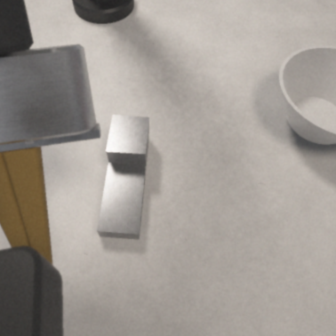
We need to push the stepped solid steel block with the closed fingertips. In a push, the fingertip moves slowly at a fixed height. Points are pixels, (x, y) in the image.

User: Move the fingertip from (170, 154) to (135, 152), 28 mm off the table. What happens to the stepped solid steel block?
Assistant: It slides, and turns counterclockwise by about 15° (seen from above).
